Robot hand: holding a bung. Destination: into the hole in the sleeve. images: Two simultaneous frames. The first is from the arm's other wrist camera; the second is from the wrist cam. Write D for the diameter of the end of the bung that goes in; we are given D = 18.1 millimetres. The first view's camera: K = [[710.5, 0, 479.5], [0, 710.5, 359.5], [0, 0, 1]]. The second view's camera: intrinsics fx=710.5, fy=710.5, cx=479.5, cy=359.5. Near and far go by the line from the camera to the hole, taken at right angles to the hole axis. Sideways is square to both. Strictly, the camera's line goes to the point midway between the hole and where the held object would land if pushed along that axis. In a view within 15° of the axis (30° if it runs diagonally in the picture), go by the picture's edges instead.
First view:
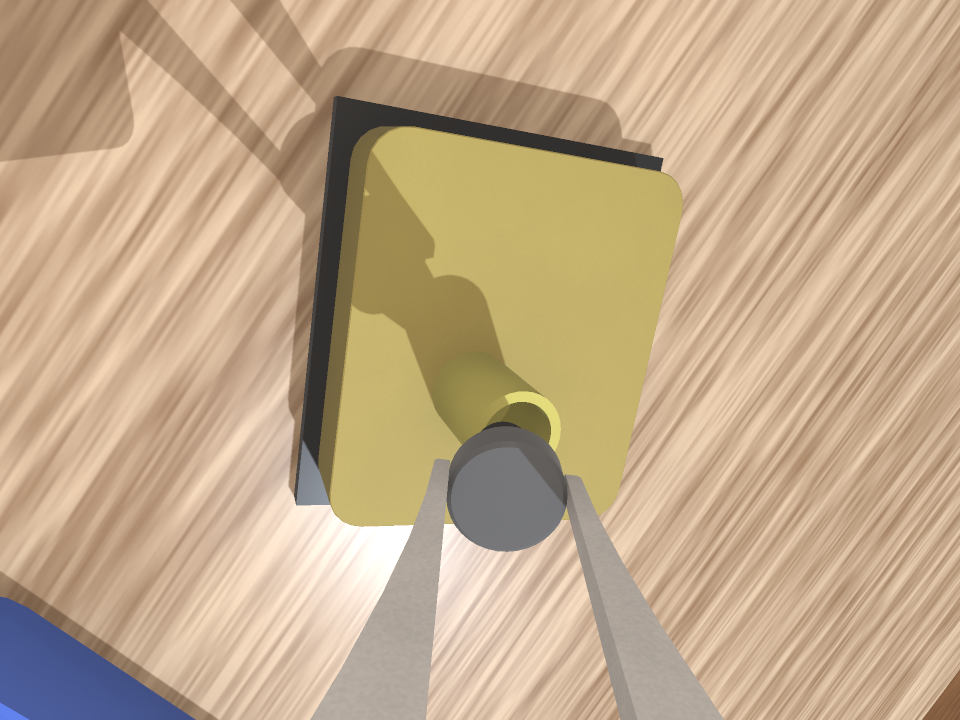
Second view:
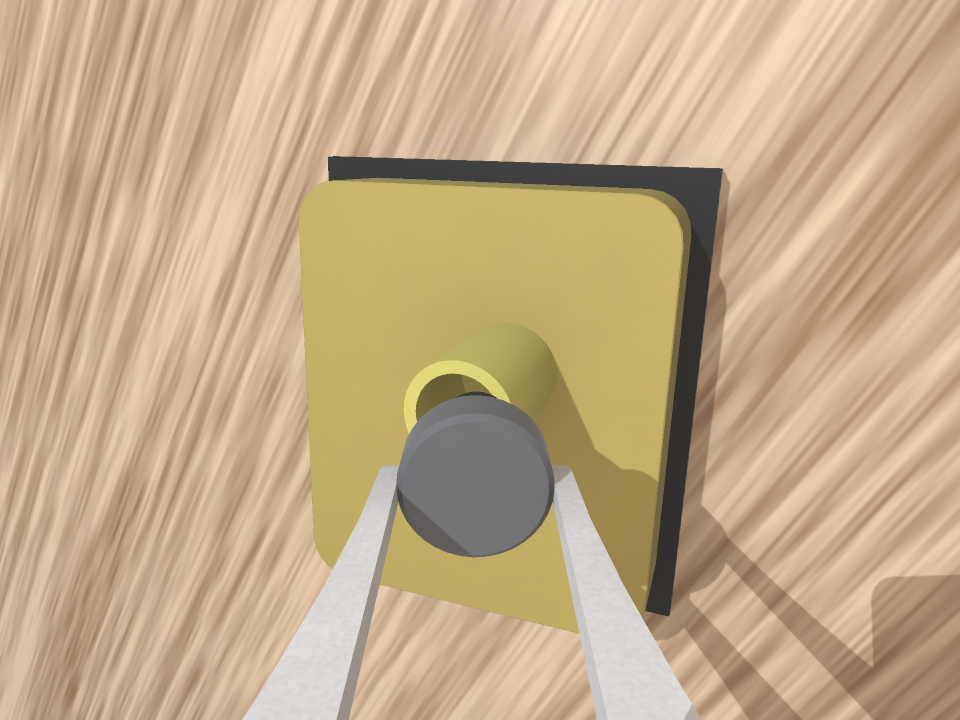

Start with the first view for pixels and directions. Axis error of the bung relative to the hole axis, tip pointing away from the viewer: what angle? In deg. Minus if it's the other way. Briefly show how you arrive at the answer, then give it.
Tip at [502, 448]
20 mm back along its center line: [505, 483]
If it were straight, that would be at [535, 485]
The difference has a component of 19.1 px toward the viewer
At about 3.74 px/mm, that's 19.1 / 3.74 = 5.1 mm
Its rear end leans asin(5.1 / 20) = 15° that way, so its tip points away from the viewer
Answer: 15
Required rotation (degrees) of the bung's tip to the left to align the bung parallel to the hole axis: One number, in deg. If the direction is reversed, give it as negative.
13
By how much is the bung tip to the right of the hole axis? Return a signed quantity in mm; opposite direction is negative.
-4.6
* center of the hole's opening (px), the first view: [517, 436]
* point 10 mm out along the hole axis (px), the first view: [533, 453]
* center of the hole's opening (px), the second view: [457, 417]
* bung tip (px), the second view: [476, 424]
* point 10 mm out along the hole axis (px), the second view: [438, 435]
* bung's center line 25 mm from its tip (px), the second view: [475, 482]
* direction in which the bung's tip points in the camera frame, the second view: [0.00, -0.28, 0.96]
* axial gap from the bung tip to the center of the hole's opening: 4.7 mm
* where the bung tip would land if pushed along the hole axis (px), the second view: [484, 416]
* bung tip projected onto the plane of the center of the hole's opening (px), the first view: [495, 440]
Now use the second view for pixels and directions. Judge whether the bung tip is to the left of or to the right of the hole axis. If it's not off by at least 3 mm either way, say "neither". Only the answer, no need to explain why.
right
